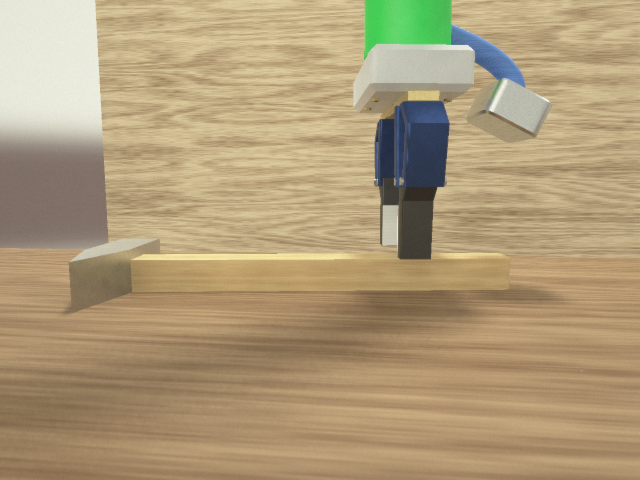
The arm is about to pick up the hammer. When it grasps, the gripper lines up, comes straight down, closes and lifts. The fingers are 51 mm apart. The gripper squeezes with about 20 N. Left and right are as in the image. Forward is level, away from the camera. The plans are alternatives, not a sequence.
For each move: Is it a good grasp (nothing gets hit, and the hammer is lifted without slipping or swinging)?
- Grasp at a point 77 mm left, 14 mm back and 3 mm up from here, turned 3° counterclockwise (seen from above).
No
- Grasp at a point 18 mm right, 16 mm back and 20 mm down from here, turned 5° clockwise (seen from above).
No
